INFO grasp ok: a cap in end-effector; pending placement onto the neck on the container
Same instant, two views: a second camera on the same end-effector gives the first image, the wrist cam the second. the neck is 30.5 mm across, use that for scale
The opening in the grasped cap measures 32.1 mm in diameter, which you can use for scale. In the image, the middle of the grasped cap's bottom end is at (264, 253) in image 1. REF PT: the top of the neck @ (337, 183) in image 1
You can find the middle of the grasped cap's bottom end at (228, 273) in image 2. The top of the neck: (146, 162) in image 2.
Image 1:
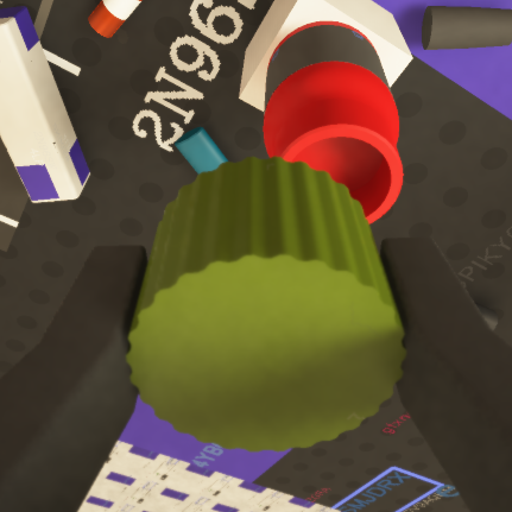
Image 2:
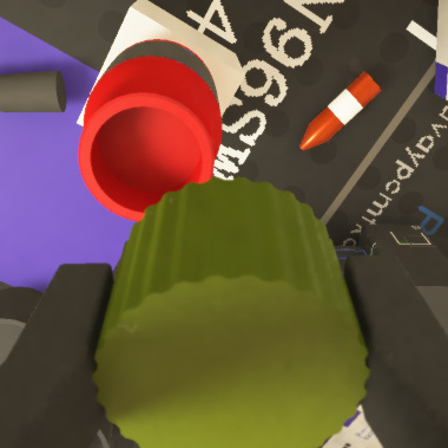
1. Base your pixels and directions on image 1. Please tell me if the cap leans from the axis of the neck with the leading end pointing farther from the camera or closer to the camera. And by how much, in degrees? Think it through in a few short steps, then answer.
If it were straight, the cap would be seen about 41° from end-on
It's seen about 36° from end-on
Its back end leans 41 - 36 = 5° closer to the camera, so its leading end points farther from the camera
Answer: 5° farther
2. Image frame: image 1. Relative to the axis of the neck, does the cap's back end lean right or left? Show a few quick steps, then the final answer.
Leading end at (264, 253)
20 mm back along its center line: (266, 334)
If it were straight, that would be at (260, 342)
The difference has a component of 7.1 px right
At about 6.8 px/mm, that's 7.1 / 6.8 = 1.0 mm
Its back end leans asin(1.0 / 20) = 3° that way, so its leading end points left
Answer: Right
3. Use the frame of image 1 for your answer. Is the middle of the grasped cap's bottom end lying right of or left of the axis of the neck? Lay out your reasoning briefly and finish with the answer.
Leading end at (264, 253), neck at (337, 183)
Gap along the axis ≈ 35.3 mm
Pushed straight on, it lands at (268, 150)
Its miss has a component of 67.4 px left
Scale that way ≈ 4.36 px/mm
Offset = 67.4 / 4.36 = 15.5 mm
Answer: Left
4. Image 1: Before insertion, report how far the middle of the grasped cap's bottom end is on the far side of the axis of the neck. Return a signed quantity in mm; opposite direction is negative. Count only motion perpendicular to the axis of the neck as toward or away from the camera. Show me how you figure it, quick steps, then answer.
Image 1: leading end at (264, 253), neck at (337, 183)
Image 2: leading end at (228, 273), neck at (146, 162)
Let g be the gap along the axis, d the offset away from image 1's camera, and s the offset to the right in image 1
s ≈ -15.5 mm
In image 1 it looks 10.3 mm out along the axis: 0.56 g + 0.82 d + 0.09 s = 10.3
In image 2 it looks 15.7 mm out along the axis: 0.34 g - 0.88 d + 0.33 s = 15.7
Solving: g = 35.5 mm, d = -10.0 mm
Answer: -10.0
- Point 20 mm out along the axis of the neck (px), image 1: (344, 237)
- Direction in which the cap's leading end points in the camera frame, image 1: [-0.02, -0.55, 0.83]
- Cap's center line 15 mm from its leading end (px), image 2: (230, 330)
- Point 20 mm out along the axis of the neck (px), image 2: (139, 197)
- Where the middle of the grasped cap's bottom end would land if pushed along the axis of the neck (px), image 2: (219, 195)
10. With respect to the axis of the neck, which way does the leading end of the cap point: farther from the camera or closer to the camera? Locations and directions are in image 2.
Closer
